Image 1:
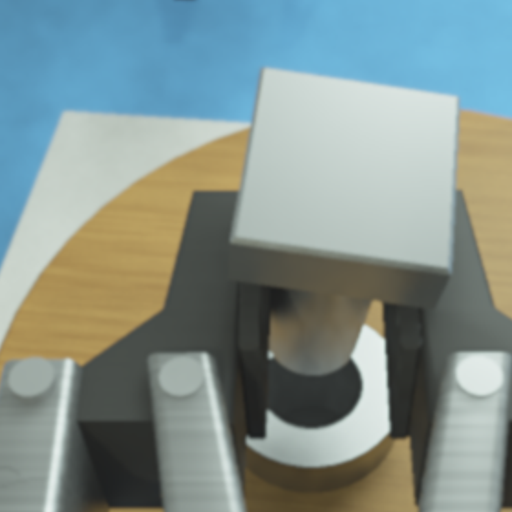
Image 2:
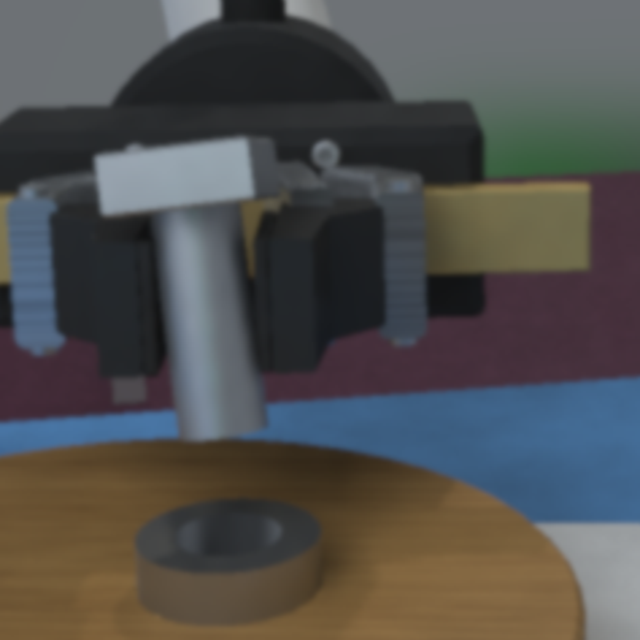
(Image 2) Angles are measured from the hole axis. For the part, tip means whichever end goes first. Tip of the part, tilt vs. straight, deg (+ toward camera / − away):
13°
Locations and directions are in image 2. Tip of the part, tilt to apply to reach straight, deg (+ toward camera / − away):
-13°
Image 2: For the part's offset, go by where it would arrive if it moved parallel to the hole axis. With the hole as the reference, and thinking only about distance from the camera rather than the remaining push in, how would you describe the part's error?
Further from the camera than the target
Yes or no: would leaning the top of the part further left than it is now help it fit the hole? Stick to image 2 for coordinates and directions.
no
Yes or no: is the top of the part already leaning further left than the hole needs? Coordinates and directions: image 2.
yes
